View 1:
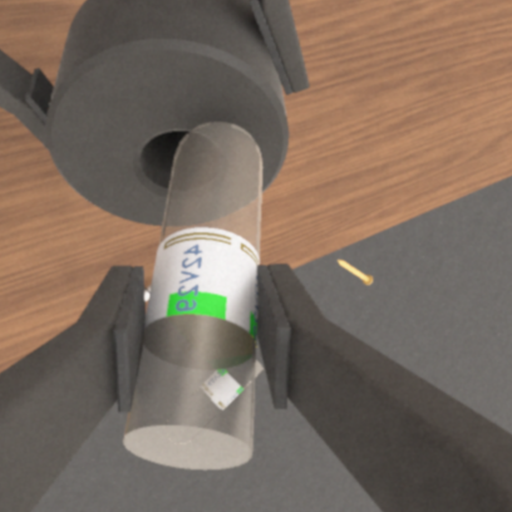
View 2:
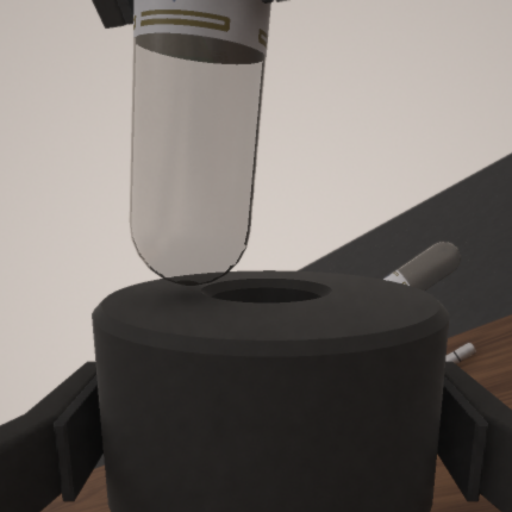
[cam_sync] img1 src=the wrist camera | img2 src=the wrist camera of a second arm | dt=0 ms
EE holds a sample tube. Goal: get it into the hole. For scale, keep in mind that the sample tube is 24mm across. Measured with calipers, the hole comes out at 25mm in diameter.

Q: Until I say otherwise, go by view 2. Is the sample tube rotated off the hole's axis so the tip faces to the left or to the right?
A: Left
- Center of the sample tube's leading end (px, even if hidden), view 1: (221, 138)
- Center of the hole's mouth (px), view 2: (266, 289)
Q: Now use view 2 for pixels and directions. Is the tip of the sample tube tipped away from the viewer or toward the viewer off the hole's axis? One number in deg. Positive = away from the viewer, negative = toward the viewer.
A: 3
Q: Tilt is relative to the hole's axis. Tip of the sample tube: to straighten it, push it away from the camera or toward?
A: Toward
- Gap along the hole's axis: 2.7 mm
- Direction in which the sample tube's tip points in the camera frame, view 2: [-0.10, 0.95, 0.29]
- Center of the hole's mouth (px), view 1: (180, 166)
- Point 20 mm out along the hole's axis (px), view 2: (266, 196)
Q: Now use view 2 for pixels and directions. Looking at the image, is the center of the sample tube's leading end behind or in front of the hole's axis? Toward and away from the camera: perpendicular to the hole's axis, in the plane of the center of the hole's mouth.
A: In front
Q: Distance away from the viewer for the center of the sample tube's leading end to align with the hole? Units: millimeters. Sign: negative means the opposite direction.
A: 6.1
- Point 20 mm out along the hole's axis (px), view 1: (180, 215)
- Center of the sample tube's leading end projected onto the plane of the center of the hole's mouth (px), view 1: (220, 131)
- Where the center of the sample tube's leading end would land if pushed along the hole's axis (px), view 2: (188, 295)
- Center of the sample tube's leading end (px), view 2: (187, 283)
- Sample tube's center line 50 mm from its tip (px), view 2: (203, 11)
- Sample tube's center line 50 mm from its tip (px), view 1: (205, 283)
